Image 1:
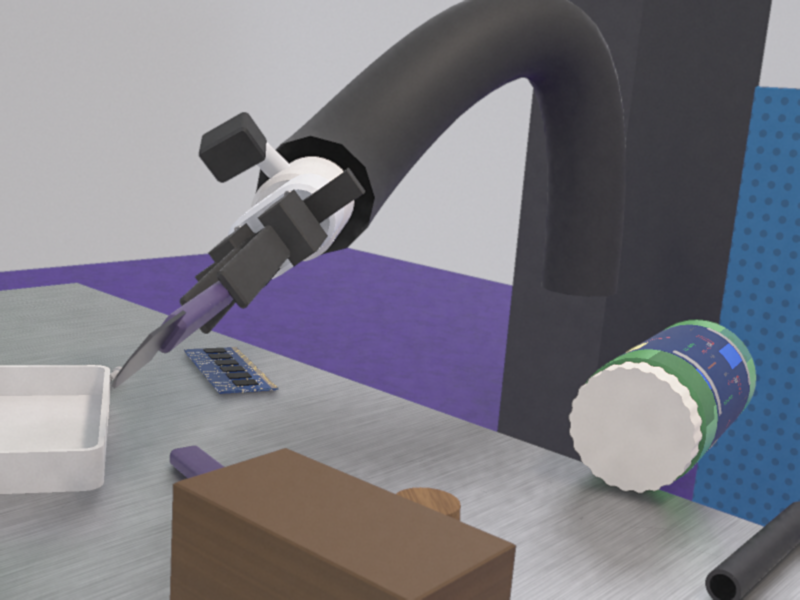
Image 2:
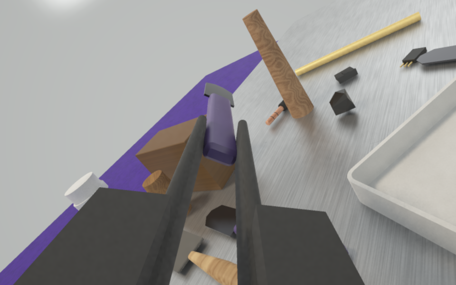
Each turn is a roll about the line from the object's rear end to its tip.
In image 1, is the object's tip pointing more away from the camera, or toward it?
toward

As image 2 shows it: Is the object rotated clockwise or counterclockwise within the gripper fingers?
clockwise
